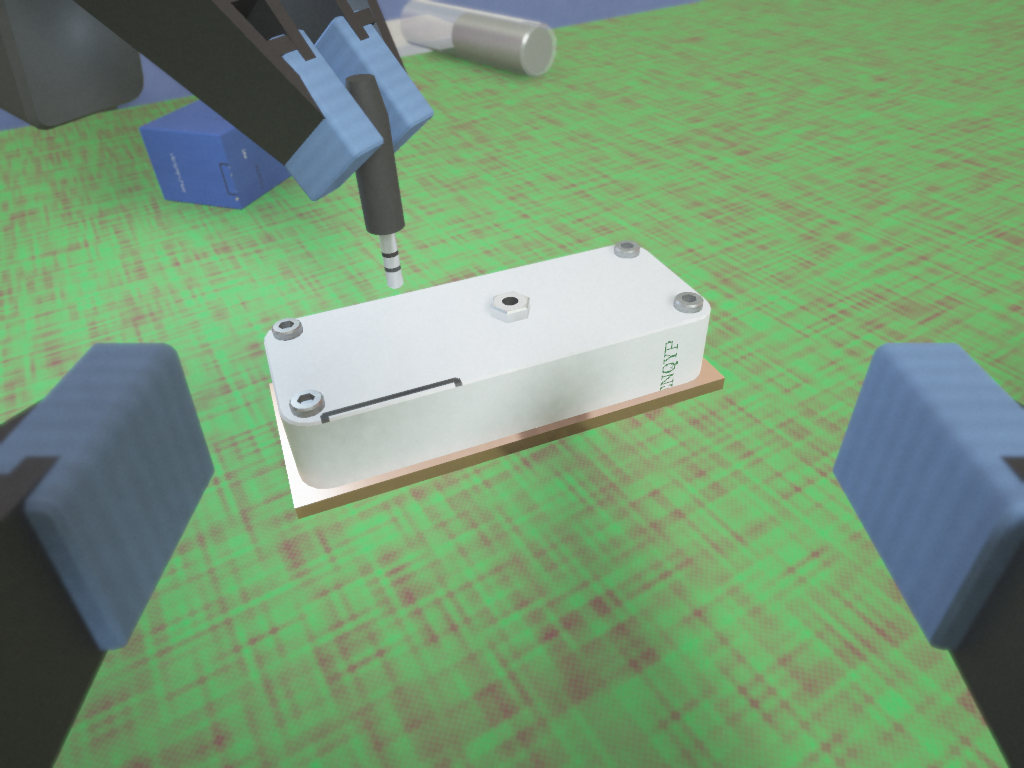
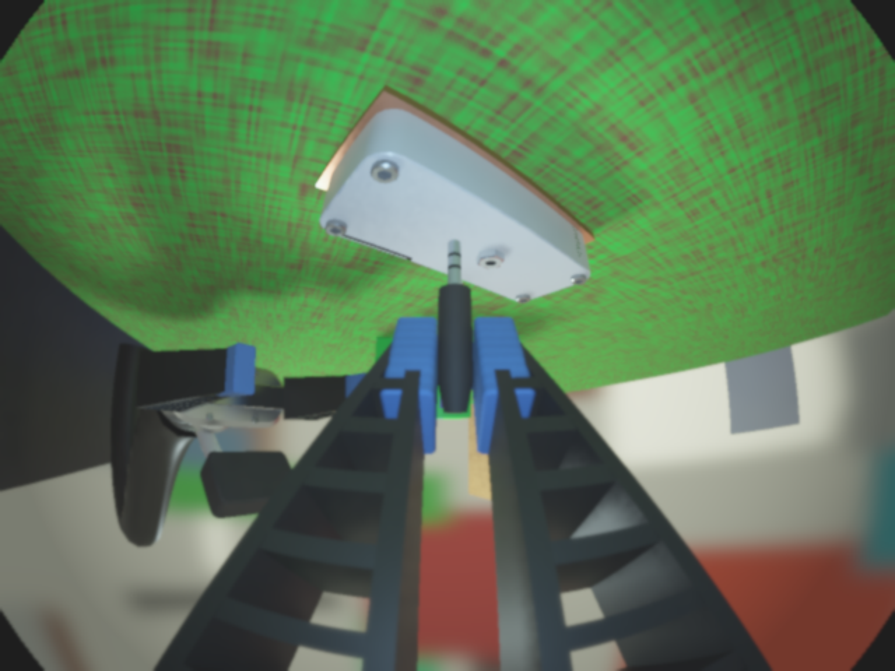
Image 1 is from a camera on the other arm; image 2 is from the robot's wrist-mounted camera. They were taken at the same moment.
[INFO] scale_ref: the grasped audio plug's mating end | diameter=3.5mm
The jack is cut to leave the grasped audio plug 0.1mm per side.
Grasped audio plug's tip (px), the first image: [395, 285]
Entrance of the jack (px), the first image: [510, 301]
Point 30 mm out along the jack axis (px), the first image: [504, 170]
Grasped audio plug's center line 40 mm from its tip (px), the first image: [363, 95]
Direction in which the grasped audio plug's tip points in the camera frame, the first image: [0.05, 0.79, 0.62]
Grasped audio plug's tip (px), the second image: [454, 241]
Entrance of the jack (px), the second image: [490, 263]
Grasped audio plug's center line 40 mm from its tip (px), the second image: [455, 399]
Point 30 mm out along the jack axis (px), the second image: [495, 352]
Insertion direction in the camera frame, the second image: [0.00, -0.96, 0.27]
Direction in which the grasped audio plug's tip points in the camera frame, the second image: [0.00, -0.96, 0.28]
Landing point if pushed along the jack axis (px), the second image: [454, 224]
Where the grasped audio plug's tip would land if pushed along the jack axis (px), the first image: [399, 306]
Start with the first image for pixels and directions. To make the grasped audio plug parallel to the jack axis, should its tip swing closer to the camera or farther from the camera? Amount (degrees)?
Farther, 0.4°
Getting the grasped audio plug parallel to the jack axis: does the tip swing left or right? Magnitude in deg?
Left, 0.6°
